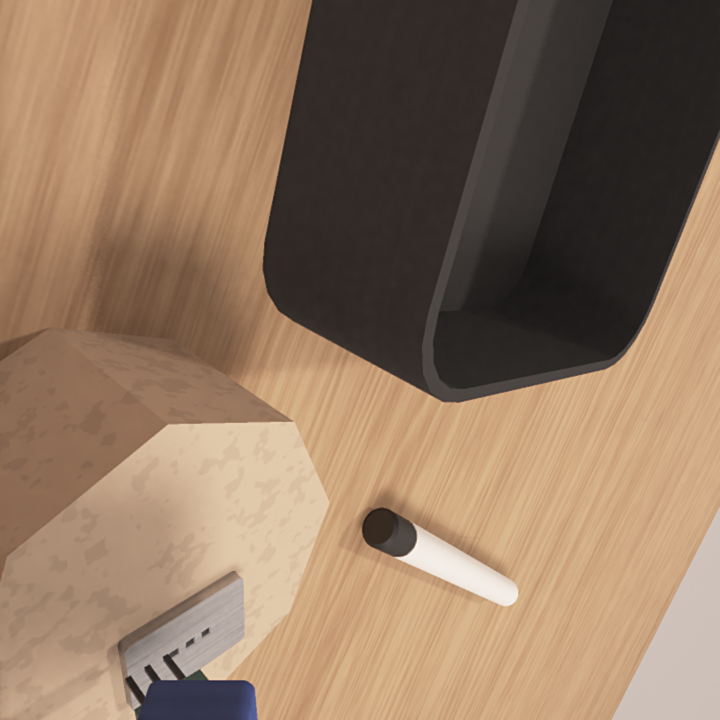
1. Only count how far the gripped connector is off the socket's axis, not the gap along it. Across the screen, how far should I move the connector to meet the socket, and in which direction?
5.8 mm to the right
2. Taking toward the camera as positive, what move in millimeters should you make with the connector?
-5.3 mm
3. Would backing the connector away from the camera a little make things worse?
No
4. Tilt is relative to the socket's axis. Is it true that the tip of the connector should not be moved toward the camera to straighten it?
No
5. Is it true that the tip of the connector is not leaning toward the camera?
Yes
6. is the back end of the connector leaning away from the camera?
no
